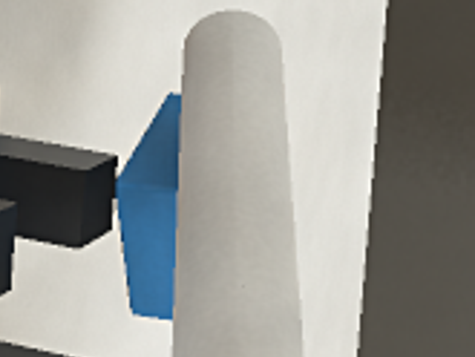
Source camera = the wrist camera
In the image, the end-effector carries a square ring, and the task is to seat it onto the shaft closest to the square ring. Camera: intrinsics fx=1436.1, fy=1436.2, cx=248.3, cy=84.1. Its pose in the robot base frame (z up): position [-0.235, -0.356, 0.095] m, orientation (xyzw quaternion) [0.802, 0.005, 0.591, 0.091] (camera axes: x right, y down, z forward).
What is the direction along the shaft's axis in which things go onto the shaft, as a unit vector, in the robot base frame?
[0.00, 0.00, -1.00]
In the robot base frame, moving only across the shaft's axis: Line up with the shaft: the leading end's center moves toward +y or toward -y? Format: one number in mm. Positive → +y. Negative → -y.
-0.3
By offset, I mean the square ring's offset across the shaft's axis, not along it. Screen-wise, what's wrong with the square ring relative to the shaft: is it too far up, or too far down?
It's too far up on the screen.
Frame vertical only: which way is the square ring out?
Toward the top
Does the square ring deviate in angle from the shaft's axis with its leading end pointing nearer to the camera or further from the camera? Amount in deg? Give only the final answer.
1° nearer
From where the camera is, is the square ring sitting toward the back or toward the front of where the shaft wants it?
back
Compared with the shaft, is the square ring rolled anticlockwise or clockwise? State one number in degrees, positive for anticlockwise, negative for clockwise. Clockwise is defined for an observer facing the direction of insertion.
23
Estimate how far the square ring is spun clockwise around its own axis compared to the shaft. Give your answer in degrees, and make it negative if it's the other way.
-23
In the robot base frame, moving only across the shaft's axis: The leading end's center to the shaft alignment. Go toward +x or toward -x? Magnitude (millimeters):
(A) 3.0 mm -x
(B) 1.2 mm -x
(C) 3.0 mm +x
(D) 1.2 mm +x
A
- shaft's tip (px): (99, 201)
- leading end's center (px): (150, 201)
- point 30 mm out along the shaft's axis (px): (355, 250)
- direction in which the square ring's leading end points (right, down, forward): [-0.96, -0.10, 0.26]
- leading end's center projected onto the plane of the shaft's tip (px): (109, 194)
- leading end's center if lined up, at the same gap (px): (140, 209)
